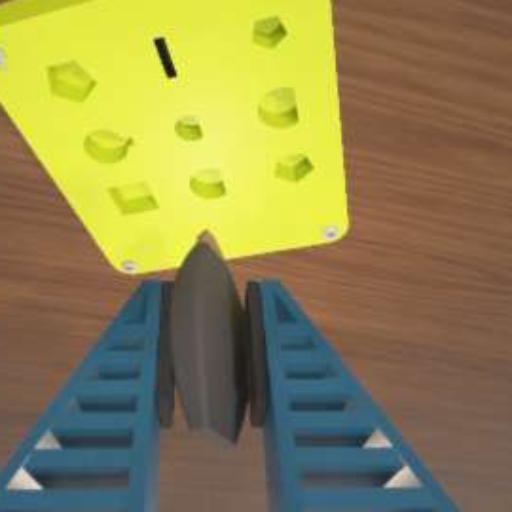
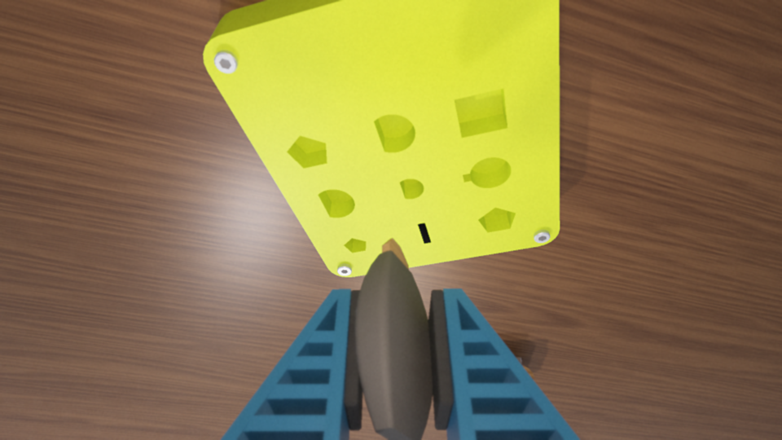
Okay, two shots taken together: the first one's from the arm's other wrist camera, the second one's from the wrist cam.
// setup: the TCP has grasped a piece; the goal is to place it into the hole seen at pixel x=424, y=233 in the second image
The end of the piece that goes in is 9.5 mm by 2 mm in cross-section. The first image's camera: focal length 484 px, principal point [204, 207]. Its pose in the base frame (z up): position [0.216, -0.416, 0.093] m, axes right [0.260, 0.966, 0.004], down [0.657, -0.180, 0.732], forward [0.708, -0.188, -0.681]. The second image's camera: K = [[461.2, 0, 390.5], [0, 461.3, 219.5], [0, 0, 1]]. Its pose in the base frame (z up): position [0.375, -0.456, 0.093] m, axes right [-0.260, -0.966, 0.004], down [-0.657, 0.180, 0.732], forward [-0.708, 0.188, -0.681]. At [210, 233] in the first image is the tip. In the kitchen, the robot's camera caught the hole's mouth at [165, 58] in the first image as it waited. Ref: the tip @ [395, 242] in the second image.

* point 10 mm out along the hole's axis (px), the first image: [163, 84]
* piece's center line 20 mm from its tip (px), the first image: [211, 313]
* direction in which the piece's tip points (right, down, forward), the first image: [0.00, -0.73, 0.68]
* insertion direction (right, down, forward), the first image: [0.00, -0.73, 0.68]
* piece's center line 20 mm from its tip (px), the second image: [396, 318]
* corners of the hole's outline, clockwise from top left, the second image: [417, 223], [425, 222], [431, 242], [423, 244]
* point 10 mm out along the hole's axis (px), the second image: [426, 258]
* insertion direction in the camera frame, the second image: [0.00, -0.73, 0.68]
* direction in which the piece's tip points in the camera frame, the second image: [0.00, -0.73, 0.68]
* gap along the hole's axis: 26.8 mm
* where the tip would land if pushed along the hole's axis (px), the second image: [394, 166]
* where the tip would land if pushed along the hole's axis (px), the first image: [208, 154]
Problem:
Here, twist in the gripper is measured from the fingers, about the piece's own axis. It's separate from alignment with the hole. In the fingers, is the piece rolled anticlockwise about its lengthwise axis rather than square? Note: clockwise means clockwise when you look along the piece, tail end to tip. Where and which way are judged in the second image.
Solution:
yes
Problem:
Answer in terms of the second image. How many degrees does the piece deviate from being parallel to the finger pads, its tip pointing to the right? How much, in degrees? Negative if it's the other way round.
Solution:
0
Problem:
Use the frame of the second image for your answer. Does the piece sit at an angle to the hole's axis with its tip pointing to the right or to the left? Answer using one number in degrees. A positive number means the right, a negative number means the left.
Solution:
0
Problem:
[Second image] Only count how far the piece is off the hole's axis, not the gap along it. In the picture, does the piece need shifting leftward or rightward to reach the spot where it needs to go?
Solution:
It needs shifting rightward.
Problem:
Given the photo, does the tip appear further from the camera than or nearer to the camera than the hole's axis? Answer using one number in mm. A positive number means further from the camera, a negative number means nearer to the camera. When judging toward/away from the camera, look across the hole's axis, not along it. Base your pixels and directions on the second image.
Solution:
-27.9
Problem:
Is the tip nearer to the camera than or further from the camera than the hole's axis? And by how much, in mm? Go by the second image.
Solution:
nearer, 27.9 mm
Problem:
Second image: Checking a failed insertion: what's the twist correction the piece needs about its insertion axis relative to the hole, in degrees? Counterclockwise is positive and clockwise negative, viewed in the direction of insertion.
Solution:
-14°
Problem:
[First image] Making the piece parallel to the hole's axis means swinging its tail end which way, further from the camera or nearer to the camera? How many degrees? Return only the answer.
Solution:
0°
